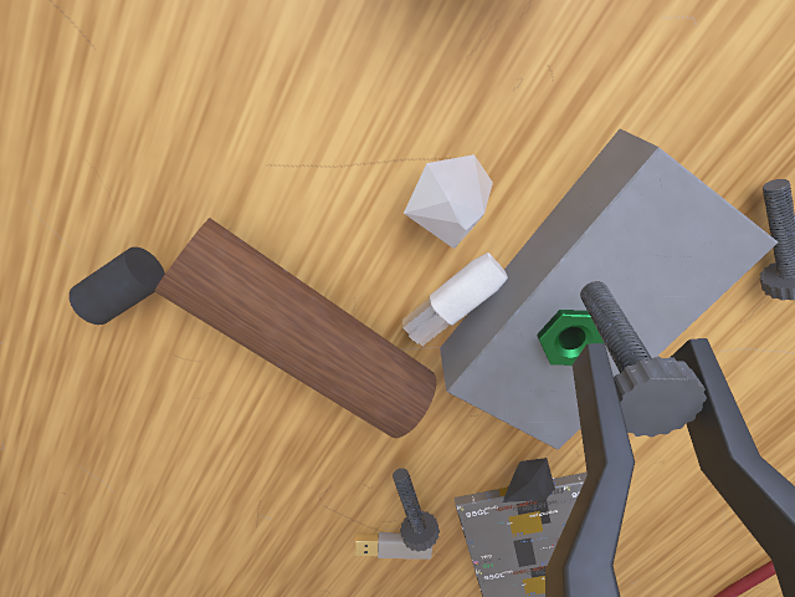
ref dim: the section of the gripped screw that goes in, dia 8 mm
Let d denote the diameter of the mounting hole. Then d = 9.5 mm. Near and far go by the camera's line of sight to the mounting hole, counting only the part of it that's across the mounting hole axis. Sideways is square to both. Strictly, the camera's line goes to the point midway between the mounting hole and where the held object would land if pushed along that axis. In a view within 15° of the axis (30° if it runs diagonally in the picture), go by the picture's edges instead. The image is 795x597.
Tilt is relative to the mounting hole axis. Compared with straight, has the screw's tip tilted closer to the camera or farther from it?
Closer to the camera.

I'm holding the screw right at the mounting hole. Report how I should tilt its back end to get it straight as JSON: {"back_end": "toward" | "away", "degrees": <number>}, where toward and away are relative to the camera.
{"back_end": "toward", "degrees": 5}

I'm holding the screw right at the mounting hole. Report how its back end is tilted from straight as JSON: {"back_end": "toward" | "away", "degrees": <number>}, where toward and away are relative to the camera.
{"back_end": "away", "degrees": 5}

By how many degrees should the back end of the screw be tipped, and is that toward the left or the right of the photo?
4°, toward the right.

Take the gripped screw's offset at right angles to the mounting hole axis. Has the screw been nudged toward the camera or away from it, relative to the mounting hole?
Toward it

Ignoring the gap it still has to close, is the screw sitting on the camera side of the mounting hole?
Yes

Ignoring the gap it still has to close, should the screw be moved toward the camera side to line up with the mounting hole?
No
